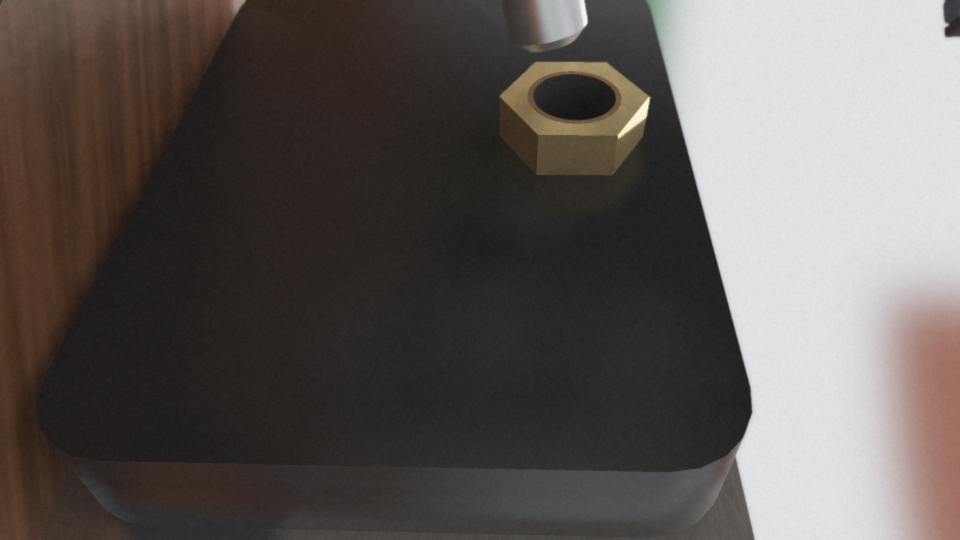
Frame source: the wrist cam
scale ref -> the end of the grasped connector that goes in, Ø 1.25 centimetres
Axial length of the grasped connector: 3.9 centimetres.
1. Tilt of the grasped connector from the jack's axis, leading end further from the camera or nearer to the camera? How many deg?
Nearer, 10°
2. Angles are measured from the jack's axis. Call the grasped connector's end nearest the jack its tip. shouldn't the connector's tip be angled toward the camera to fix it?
no
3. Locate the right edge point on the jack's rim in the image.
(615, 98)
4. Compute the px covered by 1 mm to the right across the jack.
6.4
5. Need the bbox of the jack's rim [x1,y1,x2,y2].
[533, 74, 615, 120]
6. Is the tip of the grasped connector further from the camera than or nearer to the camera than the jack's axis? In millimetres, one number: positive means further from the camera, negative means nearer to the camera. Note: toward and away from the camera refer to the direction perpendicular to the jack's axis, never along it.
6.7
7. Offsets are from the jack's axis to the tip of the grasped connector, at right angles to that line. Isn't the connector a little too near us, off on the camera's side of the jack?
No
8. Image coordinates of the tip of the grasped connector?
(550, 41)
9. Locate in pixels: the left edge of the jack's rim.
(532, 94)
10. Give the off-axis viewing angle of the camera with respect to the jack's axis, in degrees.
57°
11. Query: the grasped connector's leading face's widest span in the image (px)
55 px
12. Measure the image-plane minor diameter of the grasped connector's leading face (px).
18 px
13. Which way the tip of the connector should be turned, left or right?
It should be turned to the left.
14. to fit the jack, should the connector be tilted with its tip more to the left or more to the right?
left
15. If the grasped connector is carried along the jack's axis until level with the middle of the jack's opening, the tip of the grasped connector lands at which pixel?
(548, 72)
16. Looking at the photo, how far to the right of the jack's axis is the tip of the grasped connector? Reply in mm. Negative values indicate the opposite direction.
-4.4
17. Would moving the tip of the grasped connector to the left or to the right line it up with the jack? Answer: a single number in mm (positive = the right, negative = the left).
4.4
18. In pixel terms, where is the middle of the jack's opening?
(574, 96)
